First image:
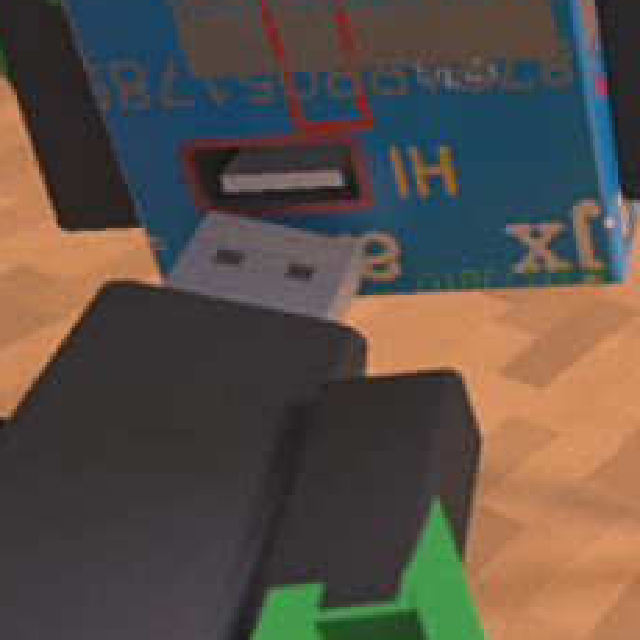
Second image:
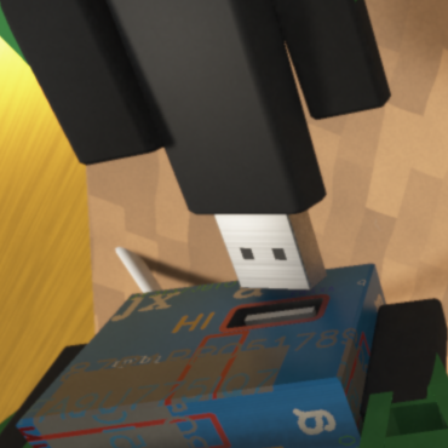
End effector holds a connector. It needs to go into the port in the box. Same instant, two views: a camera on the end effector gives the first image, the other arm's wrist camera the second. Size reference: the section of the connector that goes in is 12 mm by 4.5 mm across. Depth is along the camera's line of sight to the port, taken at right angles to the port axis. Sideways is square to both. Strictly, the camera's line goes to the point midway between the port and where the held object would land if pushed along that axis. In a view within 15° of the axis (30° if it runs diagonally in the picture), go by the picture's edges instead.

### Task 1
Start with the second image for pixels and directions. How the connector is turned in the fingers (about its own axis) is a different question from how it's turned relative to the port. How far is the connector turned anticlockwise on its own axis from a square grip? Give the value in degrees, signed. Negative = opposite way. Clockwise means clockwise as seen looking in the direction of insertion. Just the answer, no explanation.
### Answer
-20
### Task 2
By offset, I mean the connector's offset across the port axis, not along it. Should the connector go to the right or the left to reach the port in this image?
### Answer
The left
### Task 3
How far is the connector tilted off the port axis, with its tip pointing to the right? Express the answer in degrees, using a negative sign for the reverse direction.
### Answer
-2
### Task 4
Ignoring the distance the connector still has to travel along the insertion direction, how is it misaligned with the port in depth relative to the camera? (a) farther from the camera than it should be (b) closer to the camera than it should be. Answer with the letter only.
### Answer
a
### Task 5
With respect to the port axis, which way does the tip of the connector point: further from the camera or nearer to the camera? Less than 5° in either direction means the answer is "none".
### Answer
none
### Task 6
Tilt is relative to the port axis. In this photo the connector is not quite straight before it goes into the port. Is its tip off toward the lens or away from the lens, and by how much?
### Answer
Toward the lens, 4°
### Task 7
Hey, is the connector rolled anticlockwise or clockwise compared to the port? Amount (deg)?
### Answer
18° clockwise
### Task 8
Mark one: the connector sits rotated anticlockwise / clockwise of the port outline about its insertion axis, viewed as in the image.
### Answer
clockwise
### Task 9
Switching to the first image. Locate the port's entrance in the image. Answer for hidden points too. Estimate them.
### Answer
(276, 175)
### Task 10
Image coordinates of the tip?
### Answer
(285, 248)
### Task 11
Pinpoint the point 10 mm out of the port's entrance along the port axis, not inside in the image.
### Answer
(232, 234)
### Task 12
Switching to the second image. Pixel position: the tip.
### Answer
(284, 282)
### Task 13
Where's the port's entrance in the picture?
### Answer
(275, 312)
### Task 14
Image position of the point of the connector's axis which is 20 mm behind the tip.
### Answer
(240, 149)
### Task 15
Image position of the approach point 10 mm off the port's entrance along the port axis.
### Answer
(251, 251)
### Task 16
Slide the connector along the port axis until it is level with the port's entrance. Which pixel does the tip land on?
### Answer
(288, 291)
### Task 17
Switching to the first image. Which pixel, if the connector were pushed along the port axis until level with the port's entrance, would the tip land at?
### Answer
(292, 238)
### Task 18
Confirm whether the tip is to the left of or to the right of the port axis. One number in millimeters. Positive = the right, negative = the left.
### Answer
3.7
